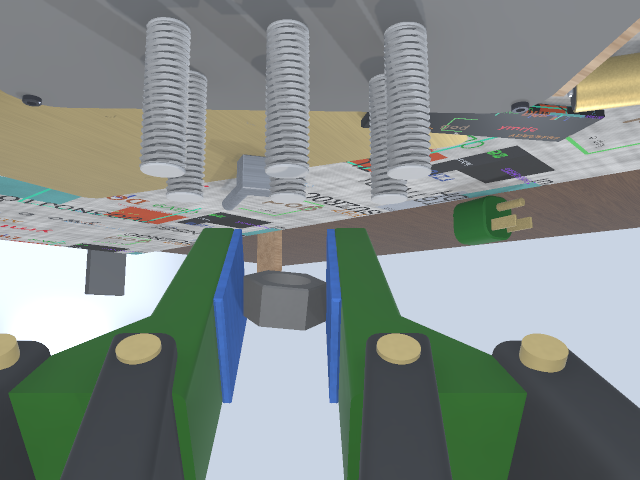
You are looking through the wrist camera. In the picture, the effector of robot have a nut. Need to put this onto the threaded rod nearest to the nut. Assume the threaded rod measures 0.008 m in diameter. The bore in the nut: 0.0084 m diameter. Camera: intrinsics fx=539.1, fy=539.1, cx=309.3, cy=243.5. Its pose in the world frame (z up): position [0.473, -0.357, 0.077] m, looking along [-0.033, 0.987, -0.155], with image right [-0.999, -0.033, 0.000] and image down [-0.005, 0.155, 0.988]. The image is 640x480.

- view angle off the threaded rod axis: 74 degrees
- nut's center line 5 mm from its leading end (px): (284, 307)

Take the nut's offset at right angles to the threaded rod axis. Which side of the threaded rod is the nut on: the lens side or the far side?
the far side

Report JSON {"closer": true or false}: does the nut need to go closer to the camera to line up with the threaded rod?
{"closer": true}
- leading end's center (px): (286, 279)

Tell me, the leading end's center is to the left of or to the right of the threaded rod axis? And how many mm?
0.1 mm right

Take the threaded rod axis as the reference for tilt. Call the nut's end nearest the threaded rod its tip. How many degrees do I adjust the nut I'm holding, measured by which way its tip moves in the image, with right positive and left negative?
-5°

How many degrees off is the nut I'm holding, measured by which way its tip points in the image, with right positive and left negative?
5°

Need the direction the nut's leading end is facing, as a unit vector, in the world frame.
[-0.09, -0.30, -0.95]
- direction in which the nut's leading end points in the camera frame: [0.10, -0.98, -0.14]
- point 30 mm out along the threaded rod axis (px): (285, 348)
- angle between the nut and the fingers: 72 degrees
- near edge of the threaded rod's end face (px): (287, 166)

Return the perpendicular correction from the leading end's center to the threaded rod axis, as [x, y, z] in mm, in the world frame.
[0.1, -1.1, 0.0]

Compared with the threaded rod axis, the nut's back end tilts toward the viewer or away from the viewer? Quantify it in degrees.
17 degrees away

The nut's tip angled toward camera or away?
toward
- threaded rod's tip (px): (286, 173)
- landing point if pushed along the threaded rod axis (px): (287, 174)
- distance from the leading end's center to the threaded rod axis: 1.1 mm
